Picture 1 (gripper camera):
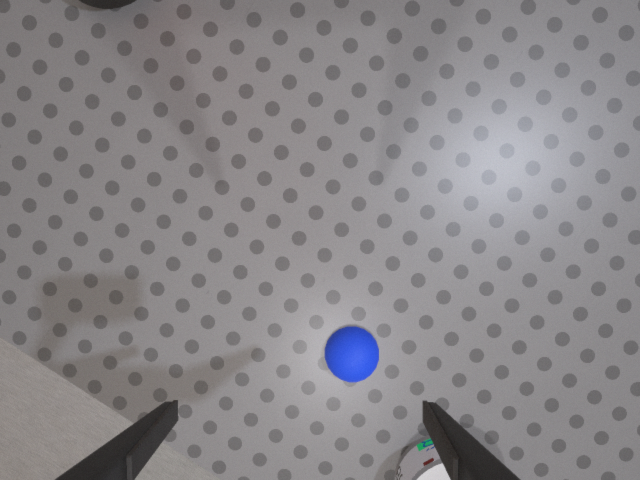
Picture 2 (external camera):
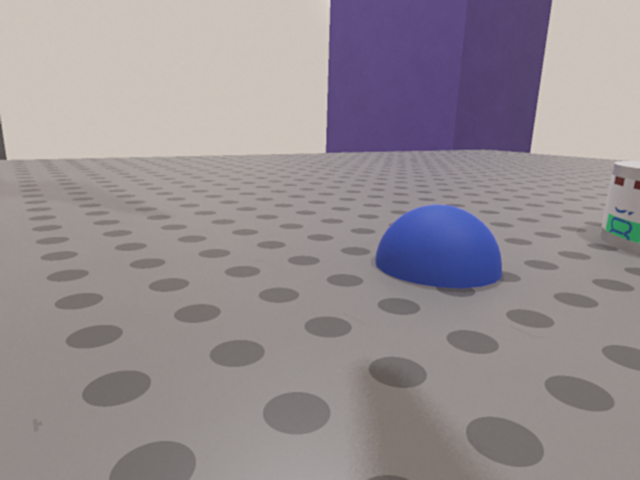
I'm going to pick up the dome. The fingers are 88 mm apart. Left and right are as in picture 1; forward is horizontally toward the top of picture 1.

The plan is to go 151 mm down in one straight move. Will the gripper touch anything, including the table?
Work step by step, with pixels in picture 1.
Path of the gripper's tip: (299, 410) to (313, 308)
Height above the table: 165 mm to 14 mm
Nothing is in the way.
Answer: No
